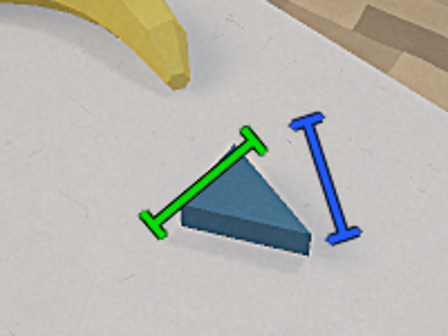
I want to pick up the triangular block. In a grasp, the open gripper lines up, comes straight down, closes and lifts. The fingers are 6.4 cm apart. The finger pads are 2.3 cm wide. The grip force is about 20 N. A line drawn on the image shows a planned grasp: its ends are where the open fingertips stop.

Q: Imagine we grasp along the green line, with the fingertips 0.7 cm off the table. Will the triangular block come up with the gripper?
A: Yes.
